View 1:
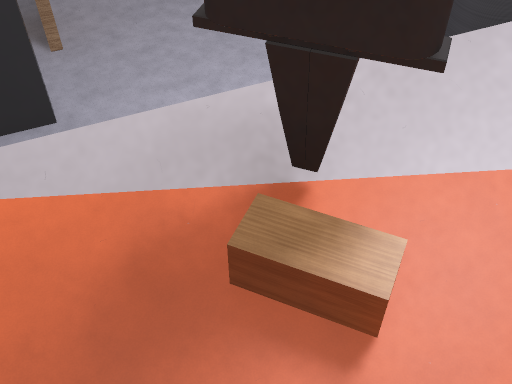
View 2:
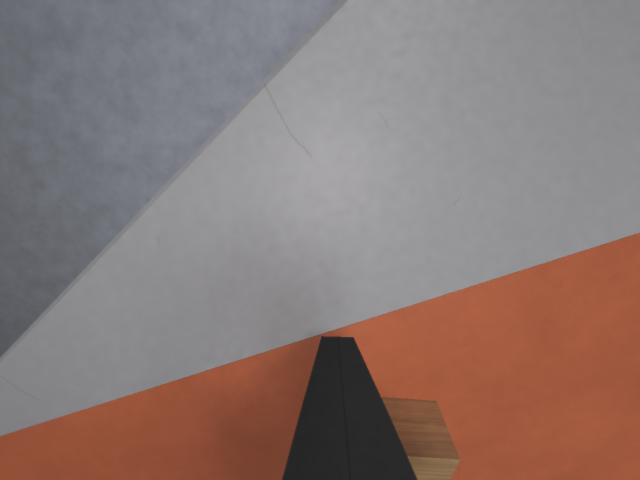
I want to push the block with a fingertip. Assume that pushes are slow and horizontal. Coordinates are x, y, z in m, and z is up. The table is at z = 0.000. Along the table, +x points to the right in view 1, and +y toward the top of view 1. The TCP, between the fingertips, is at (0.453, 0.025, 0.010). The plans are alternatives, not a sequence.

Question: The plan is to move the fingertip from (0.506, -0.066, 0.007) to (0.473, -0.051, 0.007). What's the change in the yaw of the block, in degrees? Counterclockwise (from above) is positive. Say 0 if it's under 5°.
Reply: 0

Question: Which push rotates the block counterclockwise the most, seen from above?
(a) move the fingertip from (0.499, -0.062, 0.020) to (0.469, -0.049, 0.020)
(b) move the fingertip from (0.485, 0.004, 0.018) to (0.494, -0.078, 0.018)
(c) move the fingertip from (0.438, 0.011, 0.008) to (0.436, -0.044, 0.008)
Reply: (c)

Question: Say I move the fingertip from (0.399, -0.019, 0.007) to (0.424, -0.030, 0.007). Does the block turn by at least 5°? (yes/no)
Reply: no

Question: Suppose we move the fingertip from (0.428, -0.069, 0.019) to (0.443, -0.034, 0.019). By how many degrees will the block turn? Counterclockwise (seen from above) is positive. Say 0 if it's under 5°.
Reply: -20

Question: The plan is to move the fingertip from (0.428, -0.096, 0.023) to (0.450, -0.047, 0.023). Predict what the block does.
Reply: It slides along with almost no turn.

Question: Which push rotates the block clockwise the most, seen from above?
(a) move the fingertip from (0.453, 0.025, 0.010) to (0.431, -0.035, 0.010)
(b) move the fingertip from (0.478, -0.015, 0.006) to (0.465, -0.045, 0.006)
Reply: (b)

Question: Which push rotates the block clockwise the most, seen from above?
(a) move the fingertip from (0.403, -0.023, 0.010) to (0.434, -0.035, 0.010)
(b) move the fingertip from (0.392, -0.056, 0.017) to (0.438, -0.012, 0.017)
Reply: (b)

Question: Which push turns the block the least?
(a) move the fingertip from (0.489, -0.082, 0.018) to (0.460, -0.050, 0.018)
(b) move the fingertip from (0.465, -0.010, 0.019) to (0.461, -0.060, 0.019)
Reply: (a)

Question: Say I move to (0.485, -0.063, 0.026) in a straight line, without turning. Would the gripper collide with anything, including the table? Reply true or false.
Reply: true

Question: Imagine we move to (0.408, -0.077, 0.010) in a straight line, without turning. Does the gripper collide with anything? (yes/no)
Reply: yes

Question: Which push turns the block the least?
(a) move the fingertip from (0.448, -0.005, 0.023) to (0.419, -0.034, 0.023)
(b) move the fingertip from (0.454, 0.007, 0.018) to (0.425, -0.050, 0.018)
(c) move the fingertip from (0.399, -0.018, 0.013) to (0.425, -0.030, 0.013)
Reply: (c)
